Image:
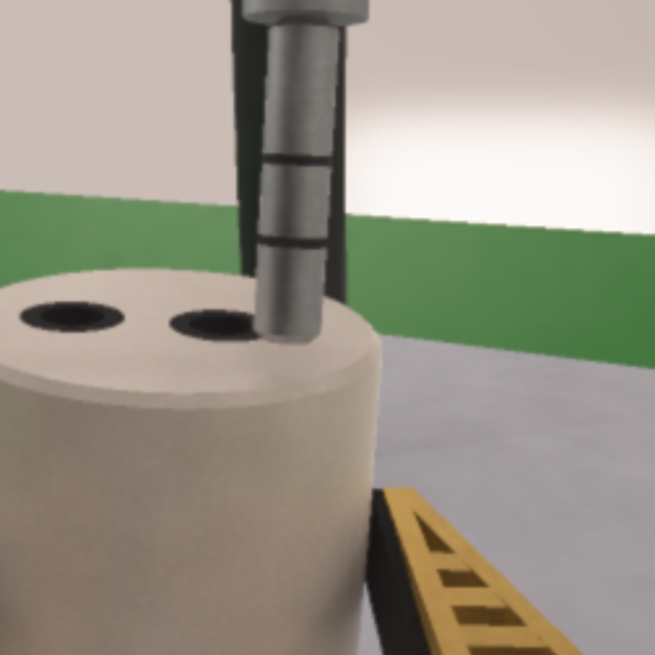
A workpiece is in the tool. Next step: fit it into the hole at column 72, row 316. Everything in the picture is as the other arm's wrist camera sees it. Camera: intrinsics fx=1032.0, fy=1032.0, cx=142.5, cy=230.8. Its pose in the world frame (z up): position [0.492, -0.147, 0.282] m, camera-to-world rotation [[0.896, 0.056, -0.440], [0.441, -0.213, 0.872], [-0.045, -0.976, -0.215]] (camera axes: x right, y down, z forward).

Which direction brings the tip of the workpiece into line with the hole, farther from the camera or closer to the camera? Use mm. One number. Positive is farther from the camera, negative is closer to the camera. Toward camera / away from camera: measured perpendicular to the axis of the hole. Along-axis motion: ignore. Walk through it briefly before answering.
Tip at (286, 340), hole at (72, 316)
Gap along the axis ≈ 2.5 mm
Pushed straight in, it lands at (285, 365)
Its miss has a component of 41.0 px closer to the camera
Scale that way ≈ 3.05 px/mm
Offset = 41.0 / 3.05 = 13.4 mm
Final answer: +13.4

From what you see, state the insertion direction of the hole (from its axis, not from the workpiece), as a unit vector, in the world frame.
[-0.06, -0.04, -1.00]

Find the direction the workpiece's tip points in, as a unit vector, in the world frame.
[-0.02, -0.17, -0.99]

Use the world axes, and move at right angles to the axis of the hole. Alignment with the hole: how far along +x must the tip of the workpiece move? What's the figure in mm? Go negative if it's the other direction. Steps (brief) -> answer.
Move right ≈ -21.7 mm, along [0.91, 0.41, -0.07]
Move farther from the camera ≈ 13.4 mm, along [-0.41, 0.91, -0.01]
x: -21.7 × 0.91 + 13.4 × -0.41 = -25.2 mm
Final answer: -25.2

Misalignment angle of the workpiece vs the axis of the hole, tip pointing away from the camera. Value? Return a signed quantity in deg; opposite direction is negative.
-8
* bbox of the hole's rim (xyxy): [39, 307, 104, 326]
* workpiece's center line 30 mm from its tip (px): (304, 19)
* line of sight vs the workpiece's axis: 80°
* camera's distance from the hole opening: 11.2 cm
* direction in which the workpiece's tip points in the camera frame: [-0.05, 1.00, 0.08]
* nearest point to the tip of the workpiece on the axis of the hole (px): (72, 294)
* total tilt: 8°
